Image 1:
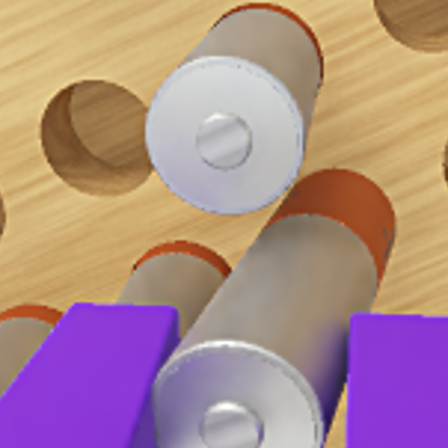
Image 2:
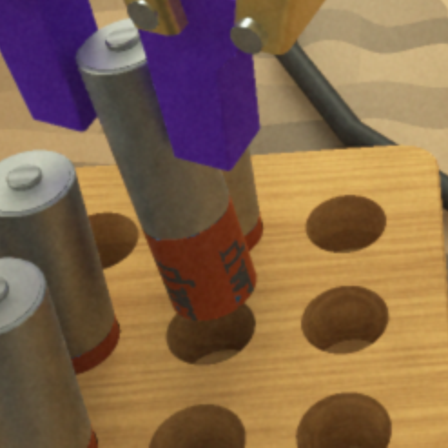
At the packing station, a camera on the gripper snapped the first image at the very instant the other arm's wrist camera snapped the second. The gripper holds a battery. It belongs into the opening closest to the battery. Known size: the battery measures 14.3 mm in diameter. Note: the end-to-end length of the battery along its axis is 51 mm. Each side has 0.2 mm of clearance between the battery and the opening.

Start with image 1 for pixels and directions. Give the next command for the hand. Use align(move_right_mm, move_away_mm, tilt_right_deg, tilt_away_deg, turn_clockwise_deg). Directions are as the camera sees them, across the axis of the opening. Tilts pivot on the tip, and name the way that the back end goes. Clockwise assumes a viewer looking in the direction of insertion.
align(0.0, 2.9, 8, -1, 0)
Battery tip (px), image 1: (338, 225)
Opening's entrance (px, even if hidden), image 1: (338, 229)
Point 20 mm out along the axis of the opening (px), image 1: (333, 287)
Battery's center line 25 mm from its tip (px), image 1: (297, 304)
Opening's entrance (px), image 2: (210, 329)
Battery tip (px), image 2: (214, 289)
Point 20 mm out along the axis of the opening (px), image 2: (193, 244)
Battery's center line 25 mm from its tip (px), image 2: (172, 174)
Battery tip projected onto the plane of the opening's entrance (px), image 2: (220, 317)
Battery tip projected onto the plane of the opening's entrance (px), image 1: (339, 208)
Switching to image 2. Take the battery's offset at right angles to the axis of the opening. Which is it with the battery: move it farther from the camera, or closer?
Move it closer to the camera, 2.1 mm.
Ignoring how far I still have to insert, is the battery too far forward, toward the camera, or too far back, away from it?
It's too far back.
